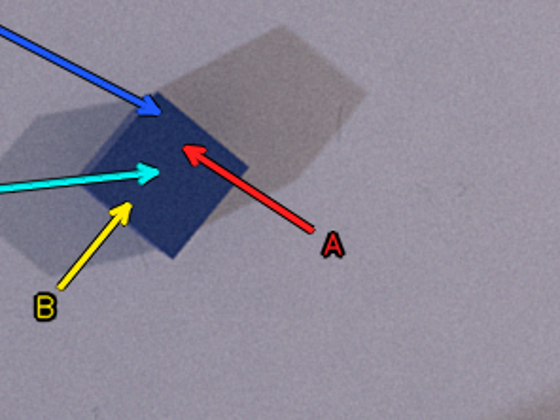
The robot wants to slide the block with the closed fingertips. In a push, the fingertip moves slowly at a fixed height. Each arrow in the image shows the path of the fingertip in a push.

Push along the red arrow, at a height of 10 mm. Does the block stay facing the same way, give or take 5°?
No.

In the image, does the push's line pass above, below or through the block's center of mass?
Above it

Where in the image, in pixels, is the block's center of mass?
(157, 174)

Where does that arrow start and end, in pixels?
From (311, 230) to (186, 148)
